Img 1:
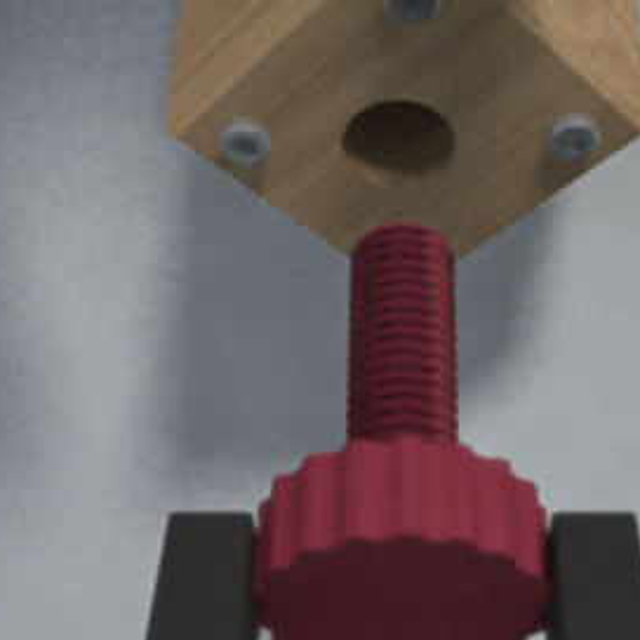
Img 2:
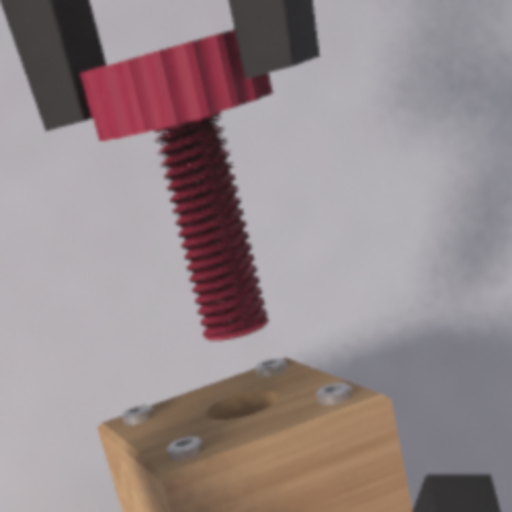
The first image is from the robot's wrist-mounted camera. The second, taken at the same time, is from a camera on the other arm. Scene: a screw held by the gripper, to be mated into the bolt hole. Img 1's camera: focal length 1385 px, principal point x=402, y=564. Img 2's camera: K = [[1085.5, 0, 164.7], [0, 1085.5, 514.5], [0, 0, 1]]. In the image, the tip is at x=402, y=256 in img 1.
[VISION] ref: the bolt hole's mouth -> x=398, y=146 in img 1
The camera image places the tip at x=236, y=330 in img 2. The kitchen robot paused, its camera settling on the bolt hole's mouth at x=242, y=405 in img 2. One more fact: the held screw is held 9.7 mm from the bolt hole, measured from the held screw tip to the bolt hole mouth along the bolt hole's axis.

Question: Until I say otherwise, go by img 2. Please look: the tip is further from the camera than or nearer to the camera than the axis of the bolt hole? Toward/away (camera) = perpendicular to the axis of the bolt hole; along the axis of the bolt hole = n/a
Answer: further
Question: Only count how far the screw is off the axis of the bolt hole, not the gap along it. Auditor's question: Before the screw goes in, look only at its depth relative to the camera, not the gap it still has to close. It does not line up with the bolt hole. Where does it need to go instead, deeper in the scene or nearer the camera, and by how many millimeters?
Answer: Nearer the camera, 4.4 mm
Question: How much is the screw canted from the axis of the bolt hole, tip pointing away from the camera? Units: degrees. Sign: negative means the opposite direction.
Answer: 0
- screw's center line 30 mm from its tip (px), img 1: x=402, y=523
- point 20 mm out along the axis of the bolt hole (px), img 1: x=398, y=305
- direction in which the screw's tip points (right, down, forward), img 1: [0.00, -0.86, 0.52]
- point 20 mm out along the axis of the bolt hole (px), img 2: x=208, y=269
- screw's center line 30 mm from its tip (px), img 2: x=185, y=115
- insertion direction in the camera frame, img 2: [0.25, 0.89, 0.37]
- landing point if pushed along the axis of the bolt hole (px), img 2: x=251, y=393
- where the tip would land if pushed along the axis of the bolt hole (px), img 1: x=402, y=183
